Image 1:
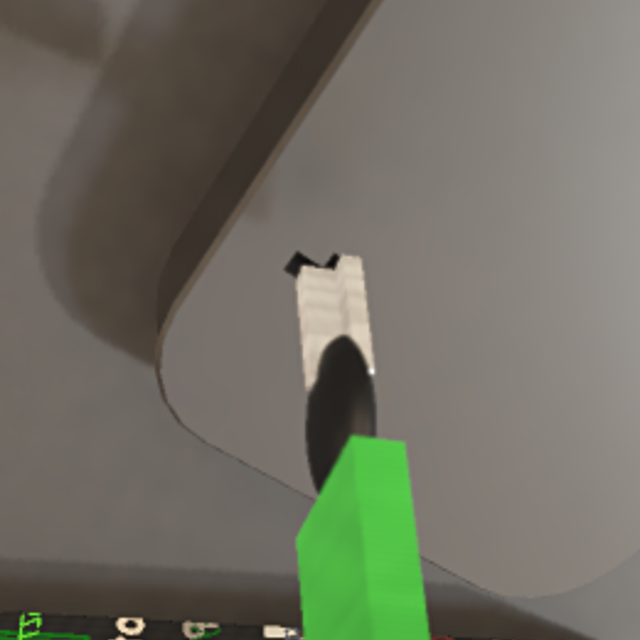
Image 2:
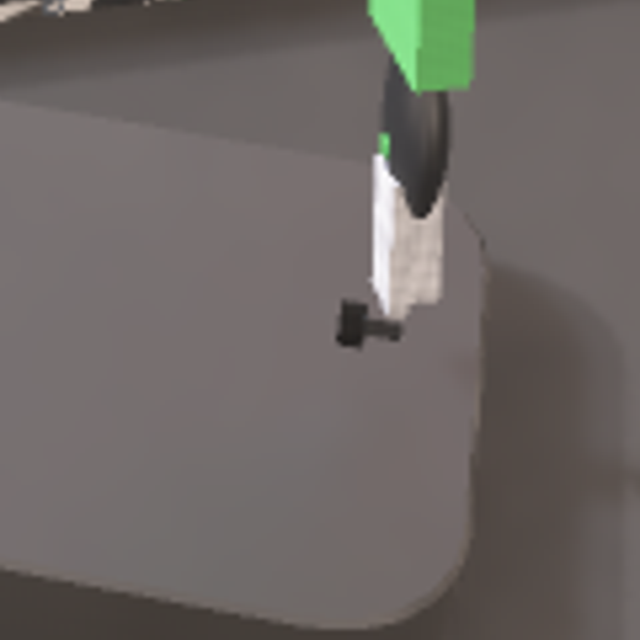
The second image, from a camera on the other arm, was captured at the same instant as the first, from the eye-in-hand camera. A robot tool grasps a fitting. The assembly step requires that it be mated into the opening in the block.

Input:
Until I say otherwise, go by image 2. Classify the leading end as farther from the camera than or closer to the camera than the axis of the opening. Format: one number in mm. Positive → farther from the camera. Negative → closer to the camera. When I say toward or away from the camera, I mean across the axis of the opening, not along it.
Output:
-3.5

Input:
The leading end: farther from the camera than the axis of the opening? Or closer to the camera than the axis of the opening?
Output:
closer

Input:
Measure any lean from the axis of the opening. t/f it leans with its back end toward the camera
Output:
false

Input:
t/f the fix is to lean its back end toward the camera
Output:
true
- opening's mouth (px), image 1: (312, 274)

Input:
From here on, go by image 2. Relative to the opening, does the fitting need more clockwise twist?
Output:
Yes.

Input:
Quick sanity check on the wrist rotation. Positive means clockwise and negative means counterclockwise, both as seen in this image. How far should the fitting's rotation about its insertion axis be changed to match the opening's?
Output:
20°
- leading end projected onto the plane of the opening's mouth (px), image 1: (318, 228)
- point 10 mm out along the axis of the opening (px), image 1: (319, 338)
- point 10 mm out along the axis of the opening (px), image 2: (388, 241)
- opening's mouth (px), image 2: (370, 327)
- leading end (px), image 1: (324, 276)
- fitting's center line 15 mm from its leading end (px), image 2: (415, 141)
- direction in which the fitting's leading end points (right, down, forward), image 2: [0.03, 0.86, 0.50]
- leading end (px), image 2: (408, 298)
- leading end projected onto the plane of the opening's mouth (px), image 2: (393, 363)
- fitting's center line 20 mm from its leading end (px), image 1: (343, 459)
